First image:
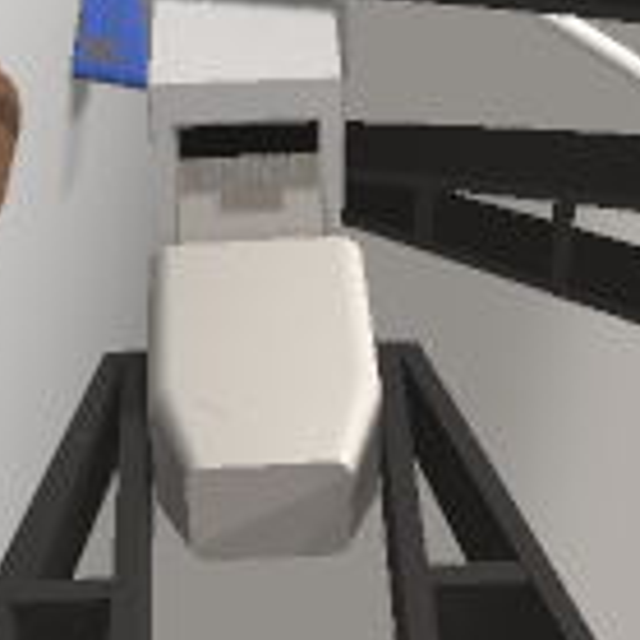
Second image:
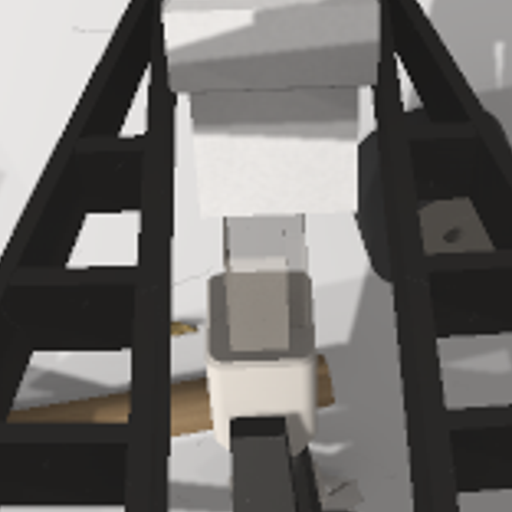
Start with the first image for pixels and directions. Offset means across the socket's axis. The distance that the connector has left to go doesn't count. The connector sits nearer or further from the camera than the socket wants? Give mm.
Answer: Nearer, 2.7 mm.

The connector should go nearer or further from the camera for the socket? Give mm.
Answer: Further, 2.7 mm.

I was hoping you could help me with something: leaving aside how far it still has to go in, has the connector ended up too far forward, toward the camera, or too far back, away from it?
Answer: forward
